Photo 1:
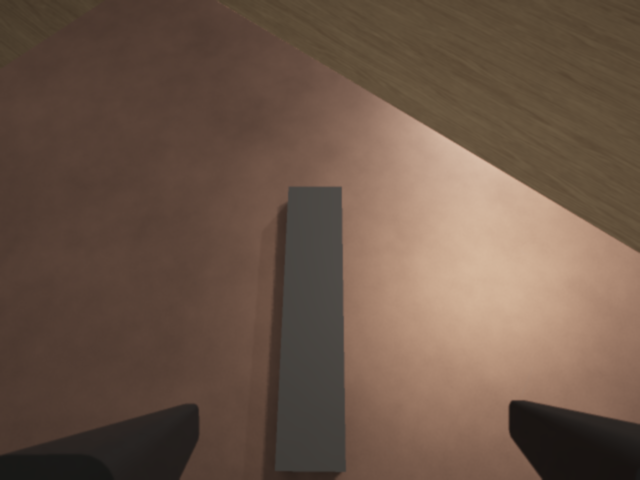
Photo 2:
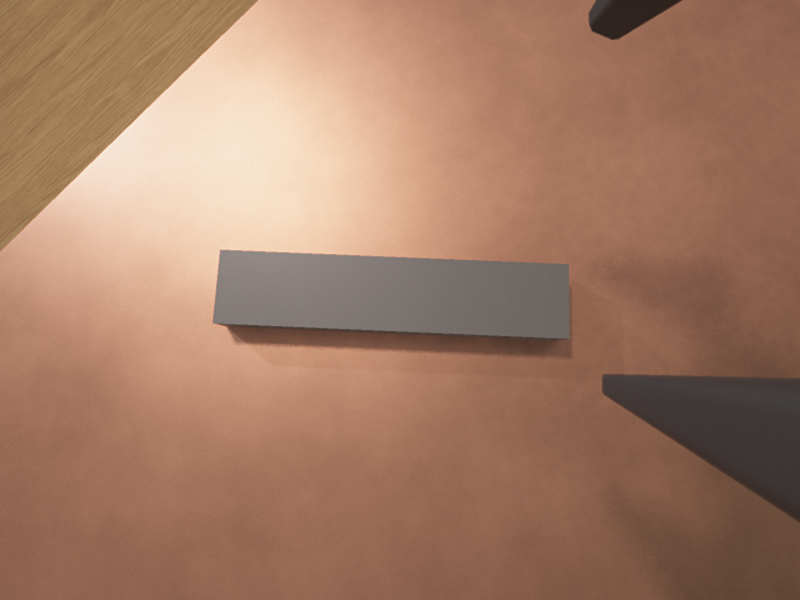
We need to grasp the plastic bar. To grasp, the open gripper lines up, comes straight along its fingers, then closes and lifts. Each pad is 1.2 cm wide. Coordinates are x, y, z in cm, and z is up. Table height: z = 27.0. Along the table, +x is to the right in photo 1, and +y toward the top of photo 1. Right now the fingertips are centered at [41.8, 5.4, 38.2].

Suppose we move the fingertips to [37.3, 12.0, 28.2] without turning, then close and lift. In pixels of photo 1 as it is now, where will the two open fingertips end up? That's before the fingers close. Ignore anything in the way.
[180, 311] and [349, 309]

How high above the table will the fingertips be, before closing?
1.2 cm

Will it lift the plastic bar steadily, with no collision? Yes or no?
Yes
